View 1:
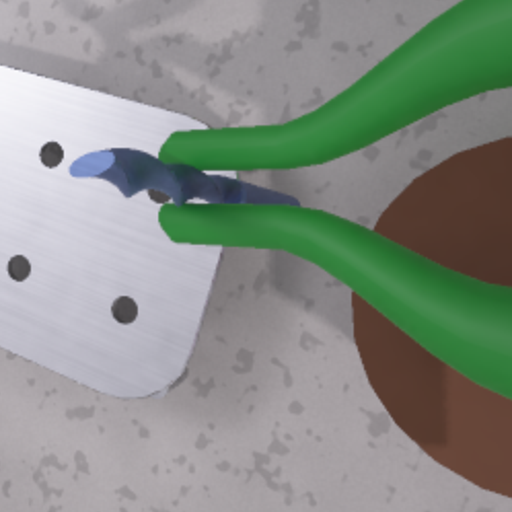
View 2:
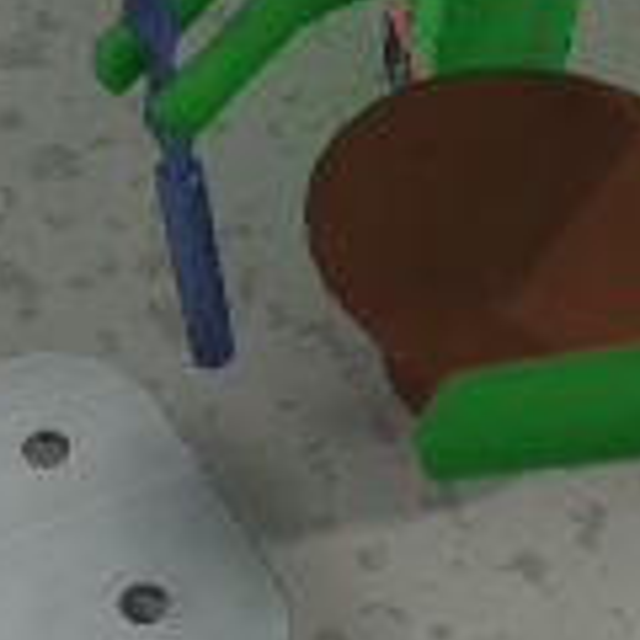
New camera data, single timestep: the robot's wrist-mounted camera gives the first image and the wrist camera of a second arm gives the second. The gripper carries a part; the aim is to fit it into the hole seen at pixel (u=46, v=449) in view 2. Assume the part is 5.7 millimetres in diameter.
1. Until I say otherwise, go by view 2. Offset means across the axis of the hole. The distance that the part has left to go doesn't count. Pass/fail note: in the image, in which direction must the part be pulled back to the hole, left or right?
Left
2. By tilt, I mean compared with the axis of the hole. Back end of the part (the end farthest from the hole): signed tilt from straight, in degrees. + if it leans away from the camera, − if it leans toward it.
-2.8°
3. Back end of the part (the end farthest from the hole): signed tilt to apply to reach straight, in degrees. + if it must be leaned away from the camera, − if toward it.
2.8°
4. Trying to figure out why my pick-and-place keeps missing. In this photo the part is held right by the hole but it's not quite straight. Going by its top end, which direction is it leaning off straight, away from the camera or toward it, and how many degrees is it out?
Toward the camera, 2.8°
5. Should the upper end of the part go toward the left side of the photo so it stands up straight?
No
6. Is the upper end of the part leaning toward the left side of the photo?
Yes
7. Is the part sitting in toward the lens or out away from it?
out
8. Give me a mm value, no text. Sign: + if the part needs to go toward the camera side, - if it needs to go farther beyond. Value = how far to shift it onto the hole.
14.1
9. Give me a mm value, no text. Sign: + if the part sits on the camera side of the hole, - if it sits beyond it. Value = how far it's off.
-14.1
